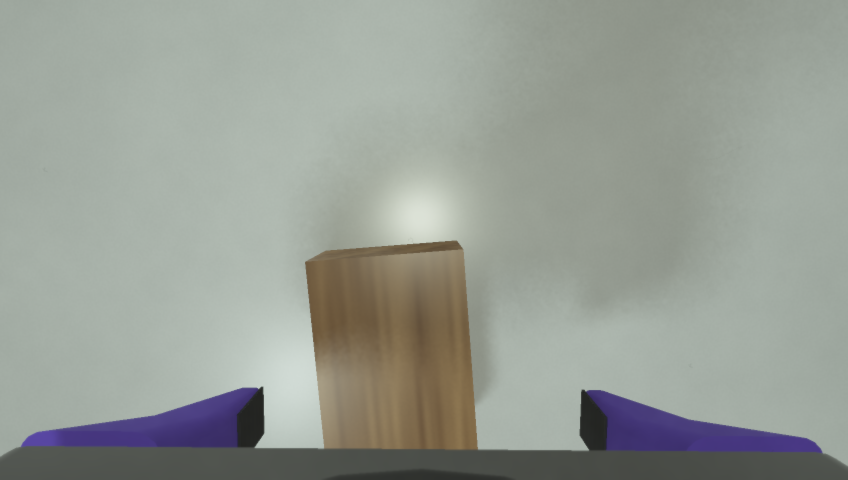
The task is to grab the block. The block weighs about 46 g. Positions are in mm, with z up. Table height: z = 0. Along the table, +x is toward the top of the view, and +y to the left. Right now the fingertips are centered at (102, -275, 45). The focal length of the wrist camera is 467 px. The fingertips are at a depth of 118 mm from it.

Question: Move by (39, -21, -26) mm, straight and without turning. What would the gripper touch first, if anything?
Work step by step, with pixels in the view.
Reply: Path of the gripper's tip: (422, 411) to (490, 245)
Height above the table: 45 mm to 18 mm
After 34 mm, a finger hits the block at (328, 274).
Answer: The block

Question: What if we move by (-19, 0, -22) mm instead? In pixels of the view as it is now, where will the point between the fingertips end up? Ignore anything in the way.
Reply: (422, 437)
